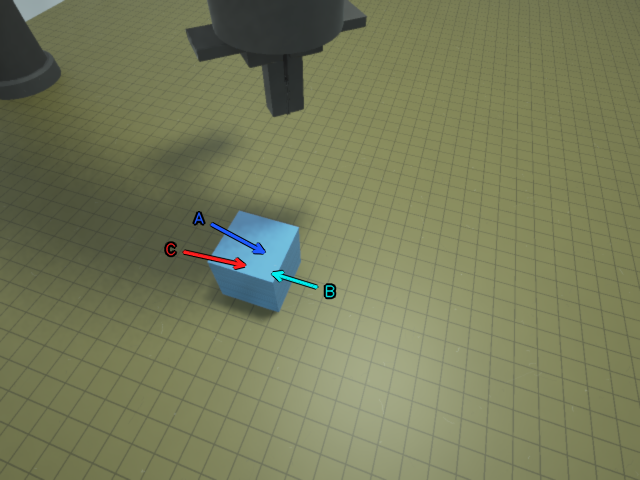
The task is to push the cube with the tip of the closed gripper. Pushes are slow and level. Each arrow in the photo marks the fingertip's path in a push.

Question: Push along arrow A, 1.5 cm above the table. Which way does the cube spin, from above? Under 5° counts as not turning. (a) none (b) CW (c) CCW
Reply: b

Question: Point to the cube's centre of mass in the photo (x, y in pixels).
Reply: [259, 261]
